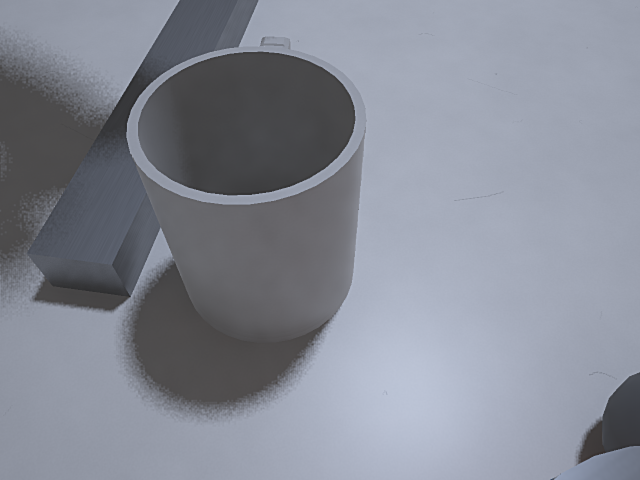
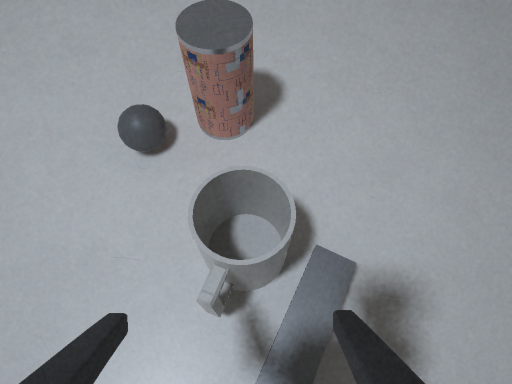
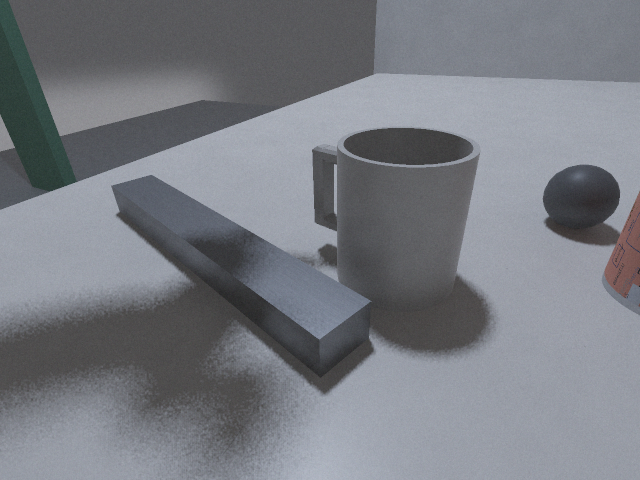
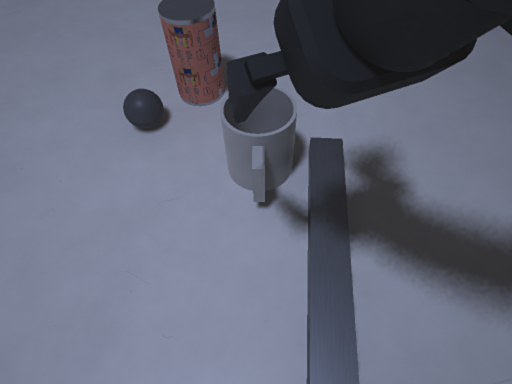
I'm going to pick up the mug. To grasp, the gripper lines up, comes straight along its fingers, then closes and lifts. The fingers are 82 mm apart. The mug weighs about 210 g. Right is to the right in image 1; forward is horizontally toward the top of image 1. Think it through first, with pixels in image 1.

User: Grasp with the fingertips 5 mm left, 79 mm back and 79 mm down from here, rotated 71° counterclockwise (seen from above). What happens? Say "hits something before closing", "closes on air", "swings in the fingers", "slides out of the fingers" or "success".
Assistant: Open fingertips: (129, 222) and (179, 53)
Their height above the table: 85 mm
Way in: clear.
The fingers overlap it by 8 mm from their tips.
They meet a corner or a slope.
That's too steep for friction to hold.
Answer: slides out of the fingers
